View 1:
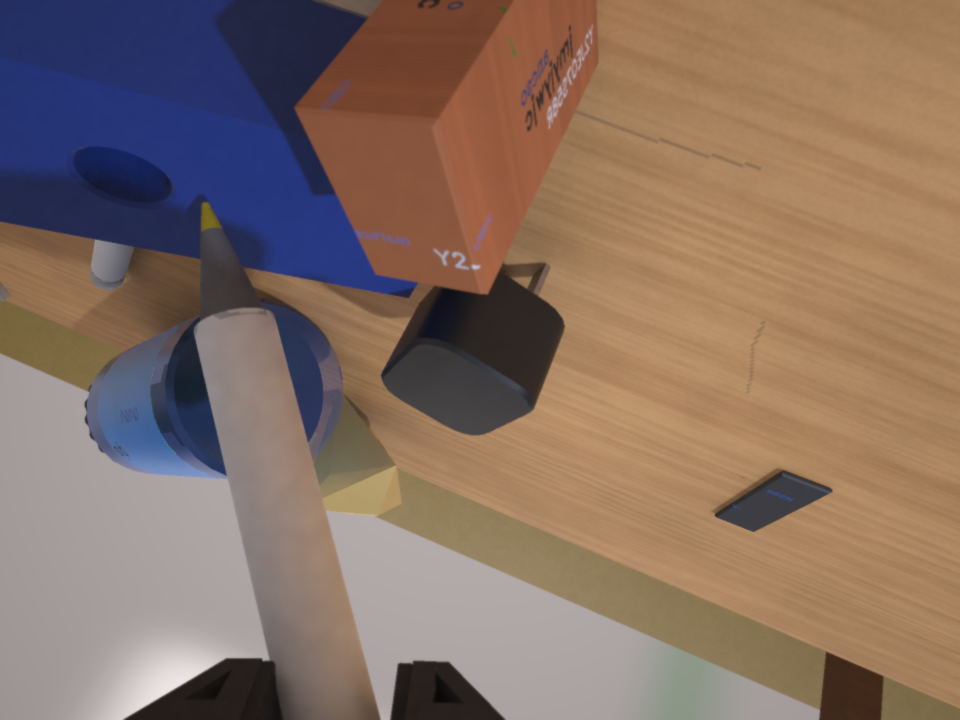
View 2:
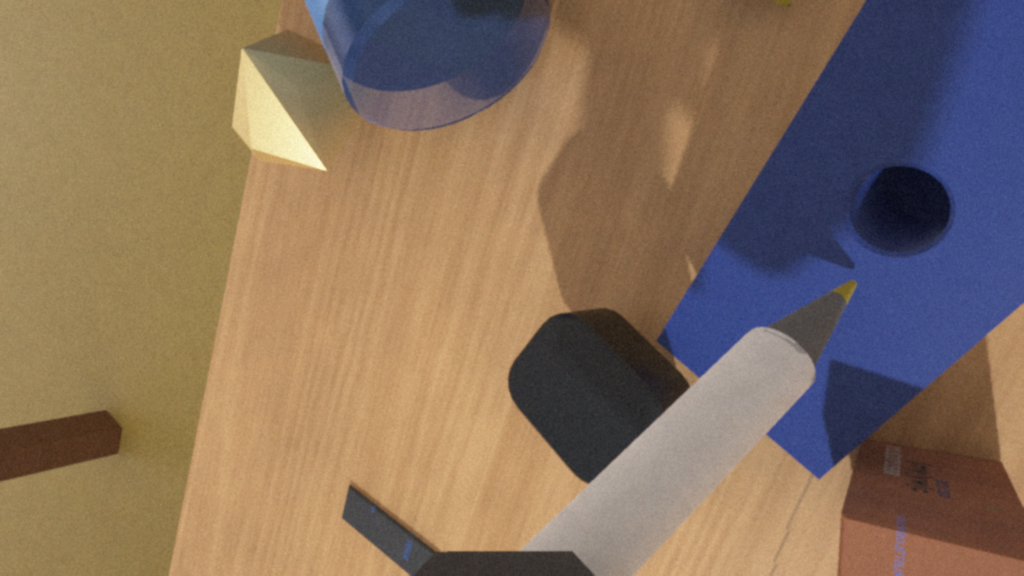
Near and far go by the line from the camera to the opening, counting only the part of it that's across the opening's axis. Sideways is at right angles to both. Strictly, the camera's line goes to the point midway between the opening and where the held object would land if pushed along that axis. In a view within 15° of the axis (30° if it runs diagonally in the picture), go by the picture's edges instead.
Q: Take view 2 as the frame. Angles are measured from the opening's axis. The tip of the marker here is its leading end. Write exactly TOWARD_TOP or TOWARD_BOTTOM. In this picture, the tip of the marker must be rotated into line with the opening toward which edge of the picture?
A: TOWARD_BOTTOM

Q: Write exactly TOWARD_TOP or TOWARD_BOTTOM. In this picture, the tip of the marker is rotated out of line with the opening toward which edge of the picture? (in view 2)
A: TOWARD_TOP

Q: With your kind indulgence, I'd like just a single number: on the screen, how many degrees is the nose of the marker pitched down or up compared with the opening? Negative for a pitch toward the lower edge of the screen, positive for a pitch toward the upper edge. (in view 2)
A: +19°

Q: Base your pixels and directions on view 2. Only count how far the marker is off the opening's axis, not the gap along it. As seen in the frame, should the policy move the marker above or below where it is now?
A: Above

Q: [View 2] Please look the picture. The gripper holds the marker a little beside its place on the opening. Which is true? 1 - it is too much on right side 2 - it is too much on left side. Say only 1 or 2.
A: 2

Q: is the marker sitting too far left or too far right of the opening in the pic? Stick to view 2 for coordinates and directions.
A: too far left

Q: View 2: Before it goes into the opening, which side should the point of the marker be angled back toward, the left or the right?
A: It should be angled back toward the left.
